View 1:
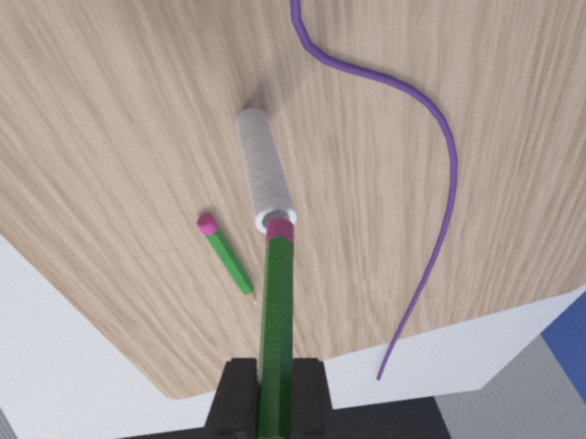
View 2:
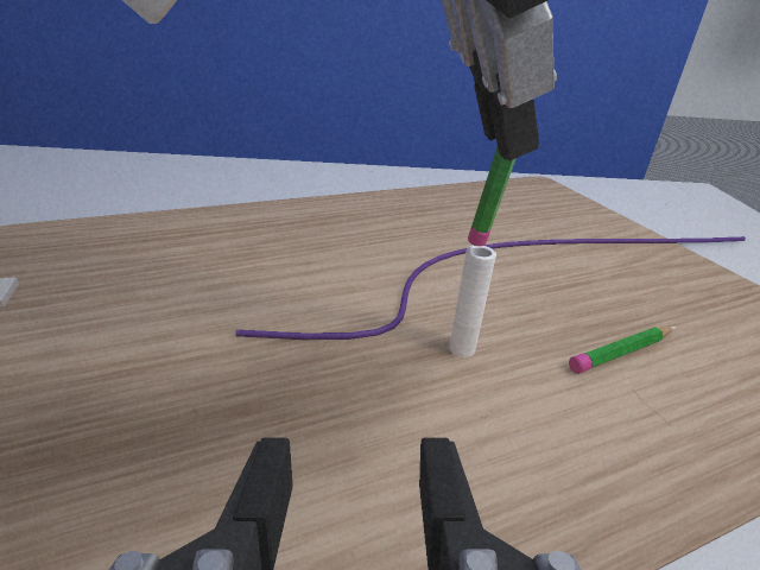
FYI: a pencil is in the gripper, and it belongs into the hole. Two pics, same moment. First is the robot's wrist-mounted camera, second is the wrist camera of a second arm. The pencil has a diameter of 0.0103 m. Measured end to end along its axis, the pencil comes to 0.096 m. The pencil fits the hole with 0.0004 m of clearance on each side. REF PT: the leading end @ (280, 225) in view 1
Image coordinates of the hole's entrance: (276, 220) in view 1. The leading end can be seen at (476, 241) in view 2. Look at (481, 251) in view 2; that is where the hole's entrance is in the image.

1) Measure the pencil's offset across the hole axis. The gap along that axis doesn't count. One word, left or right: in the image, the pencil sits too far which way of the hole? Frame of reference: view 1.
right
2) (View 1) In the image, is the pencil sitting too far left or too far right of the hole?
Right
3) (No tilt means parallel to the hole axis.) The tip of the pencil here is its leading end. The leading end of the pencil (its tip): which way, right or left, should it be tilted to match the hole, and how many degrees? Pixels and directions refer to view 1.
Left, 12°
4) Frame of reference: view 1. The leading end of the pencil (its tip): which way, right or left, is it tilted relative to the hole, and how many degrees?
Right, 12°
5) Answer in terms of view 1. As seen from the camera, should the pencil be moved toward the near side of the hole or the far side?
far
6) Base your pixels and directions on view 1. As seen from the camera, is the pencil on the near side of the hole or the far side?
near
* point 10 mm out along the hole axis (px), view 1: (281, 240)
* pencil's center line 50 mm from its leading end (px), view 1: (276, 350)
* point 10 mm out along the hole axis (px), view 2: (484, 234)
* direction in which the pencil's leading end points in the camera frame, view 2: [-0.13, 0.72, 0.68]
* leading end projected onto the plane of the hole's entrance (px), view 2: (474, 251)
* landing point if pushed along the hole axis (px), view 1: (277, 214)
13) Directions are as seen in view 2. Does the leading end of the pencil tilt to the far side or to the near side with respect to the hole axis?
far side
